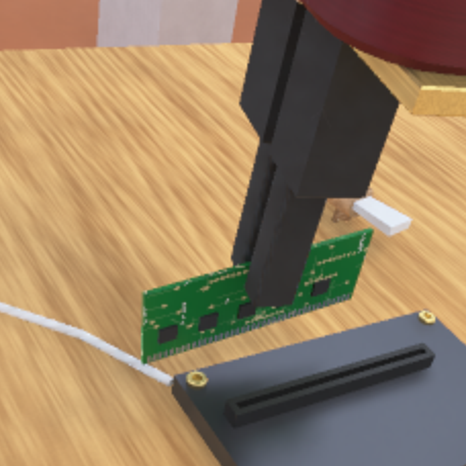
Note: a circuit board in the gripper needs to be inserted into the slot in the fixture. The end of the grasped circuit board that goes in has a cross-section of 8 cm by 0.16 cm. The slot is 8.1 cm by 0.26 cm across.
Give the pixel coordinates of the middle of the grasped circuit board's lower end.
(251, 328)
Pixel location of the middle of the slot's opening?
(338, 375)
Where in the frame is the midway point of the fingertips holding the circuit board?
(260, 280)
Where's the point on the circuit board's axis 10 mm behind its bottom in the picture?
(255, 310)
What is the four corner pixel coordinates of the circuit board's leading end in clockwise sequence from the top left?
(146, 360), (344, 297), (346, 300), (147, 363)
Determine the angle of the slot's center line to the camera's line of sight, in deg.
50°
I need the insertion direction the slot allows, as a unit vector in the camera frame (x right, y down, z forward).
[-0.18, 0.75, 0.63]
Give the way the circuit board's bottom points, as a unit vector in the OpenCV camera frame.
[-0.12, 0.61, 0.78]
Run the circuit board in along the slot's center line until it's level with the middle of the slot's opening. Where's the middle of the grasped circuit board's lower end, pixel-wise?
(248, 342)
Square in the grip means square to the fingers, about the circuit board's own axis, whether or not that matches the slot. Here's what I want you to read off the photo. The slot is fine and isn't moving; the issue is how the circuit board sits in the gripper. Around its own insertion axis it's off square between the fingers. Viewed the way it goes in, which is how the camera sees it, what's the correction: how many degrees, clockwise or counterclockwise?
9 degrees clockwise
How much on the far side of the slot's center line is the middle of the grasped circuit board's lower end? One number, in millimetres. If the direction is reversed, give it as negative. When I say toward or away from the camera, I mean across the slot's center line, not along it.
3
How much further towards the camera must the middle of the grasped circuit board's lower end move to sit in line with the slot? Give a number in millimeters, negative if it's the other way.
3
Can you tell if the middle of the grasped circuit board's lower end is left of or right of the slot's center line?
left
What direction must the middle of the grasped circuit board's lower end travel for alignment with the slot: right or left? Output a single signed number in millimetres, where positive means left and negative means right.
-33
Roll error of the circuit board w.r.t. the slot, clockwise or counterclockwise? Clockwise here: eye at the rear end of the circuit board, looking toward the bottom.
clockwise
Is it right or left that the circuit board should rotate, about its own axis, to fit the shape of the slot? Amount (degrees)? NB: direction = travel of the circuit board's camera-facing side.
right, 3°
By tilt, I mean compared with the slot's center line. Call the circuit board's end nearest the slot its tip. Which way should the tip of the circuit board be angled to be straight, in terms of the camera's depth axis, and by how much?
Toward the camera, 12°
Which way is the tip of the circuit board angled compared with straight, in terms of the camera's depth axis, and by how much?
Away from the camera, 12°
